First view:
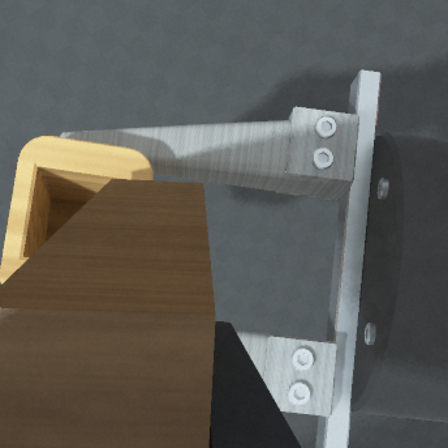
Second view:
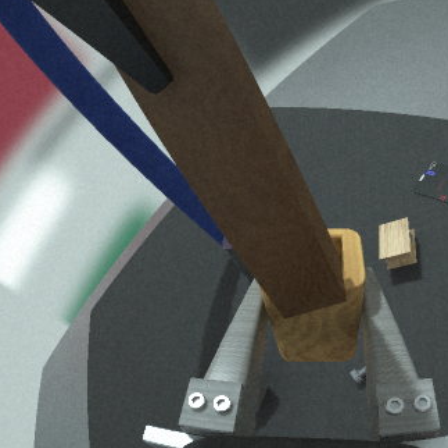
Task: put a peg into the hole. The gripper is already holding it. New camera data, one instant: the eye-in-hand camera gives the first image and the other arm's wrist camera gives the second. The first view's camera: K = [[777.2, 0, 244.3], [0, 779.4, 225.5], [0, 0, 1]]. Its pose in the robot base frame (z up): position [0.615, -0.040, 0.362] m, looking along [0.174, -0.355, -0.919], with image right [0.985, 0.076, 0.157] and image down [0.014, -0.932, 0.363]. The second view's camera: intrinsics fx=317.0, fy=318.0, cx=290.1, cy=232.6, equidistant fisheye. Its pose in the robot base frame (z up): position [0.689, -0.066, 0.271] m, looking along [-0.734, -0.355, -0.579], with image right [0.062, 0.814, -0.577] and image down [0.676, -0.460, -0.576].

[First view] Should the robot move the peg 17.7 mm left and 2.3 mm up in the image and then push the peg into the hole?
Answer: No. Tilt the peg's back end 6.0° right and 17.2° up in the image, pivoting on its tip. Roll it 5.5° clockwise, as seen from its back end. Then make that move, and push it straight in.
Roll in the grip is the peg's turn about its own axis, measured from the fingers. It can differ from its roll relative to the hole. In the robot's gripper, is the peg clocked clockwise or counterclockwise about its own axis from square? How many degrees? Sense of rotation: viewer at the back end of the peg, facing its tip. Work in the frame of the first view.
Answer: 2.6° counterclockwise
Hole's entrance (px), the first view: [77, 217]
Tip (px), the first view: [156, 225]
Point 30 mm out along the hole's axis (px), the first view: [71, 193]
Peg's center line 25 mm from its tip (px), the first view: [149, 246]
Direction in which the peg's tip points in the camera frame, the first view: [-0.06, -0.16, 0.98]
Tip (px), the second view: [313, 286]
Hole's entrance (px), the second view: [315, 255]
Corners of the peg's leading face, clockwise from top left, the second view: [284, 273], [339, 255], [347, 300], [284, 318]
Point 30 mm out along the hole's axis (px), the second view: [309, 190]
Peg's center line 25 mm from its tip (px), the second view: [280, 229]
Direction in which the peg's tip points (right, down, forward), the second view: [0.40, 0.73, 0.56]
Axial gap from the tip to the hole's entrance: 5.1 mm
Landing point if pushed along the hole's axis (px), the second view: [314, 295]
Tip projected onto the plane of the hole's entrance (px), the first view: [154, 228]
